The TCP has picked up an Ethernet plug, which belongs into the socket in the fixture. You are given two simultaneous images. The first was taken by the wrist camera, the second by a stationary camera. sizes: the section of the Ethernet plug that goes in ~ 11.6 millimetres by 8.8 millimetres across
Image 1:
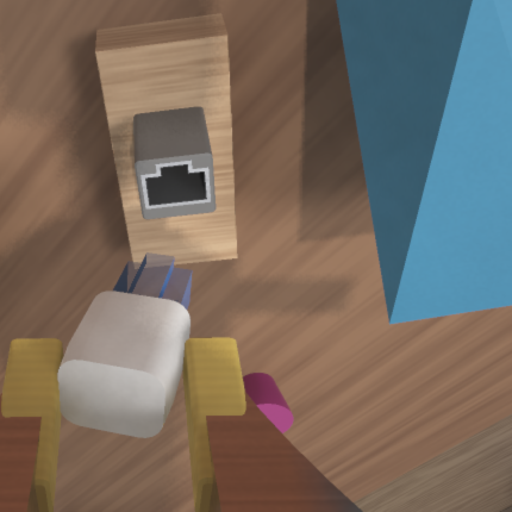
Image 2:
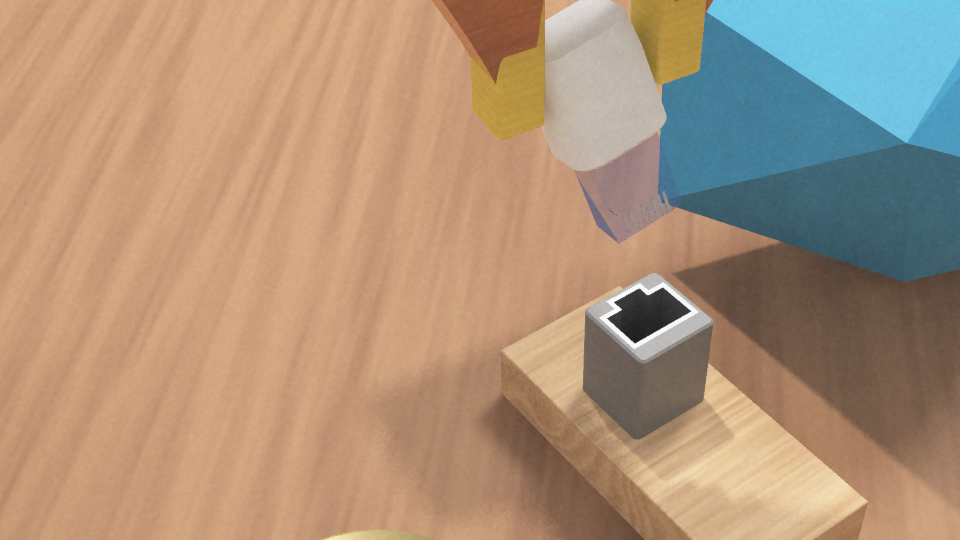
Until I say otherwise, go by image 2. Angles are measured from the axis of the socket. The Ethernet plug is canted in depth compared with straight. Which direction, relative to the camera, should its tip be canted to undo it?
Away from the camera
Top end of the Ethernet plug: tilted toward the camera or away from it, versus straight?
Away
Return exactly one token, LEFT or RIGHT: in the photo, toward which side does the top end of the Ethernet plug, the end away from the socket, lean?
LEFT
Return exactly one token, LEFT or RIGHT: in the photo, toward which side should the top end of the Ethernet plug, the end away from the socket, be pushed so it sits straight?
RIGHT
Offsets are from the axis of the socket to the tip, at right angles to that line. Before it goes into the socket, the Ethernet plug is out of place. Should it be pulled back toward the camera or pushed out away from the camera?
Pushed out
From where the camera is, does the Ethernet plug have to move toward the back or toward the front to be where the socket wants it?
back
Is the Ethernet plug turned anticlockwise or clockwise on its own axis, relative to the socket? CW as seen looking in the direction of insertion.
Clockwise
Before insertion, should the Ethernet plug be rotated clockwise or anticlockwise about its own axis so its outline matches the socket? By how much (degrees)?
8° anticlockwise
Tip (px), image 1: [159, 280]
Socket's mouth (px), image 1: [176, 188]
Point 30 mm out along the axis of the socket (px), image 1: [187, 290]
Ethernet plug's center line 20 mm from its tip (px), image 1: [133, 343]
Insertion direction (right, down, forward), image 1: [-0.01, -0.63, 0.77]
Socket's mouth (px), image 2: [649, 315]
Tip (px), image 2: [639, 215]
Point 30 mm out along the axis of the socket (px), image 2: [660, 174]
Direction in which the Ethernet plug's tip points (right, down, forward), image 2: [0.36, 0.74, 0.57]
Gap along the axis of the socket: 0.0254 m
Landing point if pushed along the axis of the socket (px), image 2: [631, 332]
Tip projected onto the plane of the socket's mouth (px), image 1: [153, 196]
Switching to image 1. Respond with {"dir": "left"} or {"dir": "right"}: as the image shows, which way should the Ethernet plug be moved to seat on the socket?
{"dir": "right"}
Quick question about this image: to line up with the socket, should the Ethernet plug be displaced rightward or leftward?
It should be displaced rightward.
